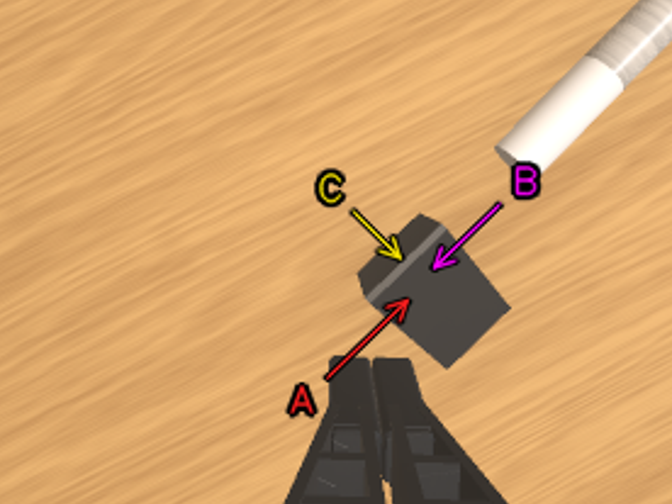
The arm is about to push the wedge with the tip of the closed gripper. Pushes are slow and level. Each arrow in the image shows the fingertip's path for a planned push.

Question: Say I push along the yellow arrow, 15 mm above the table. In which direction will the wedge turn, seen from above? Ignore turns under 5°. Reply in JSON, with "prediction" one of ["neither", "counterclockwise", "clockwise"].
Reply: {"prediction": "neither"}
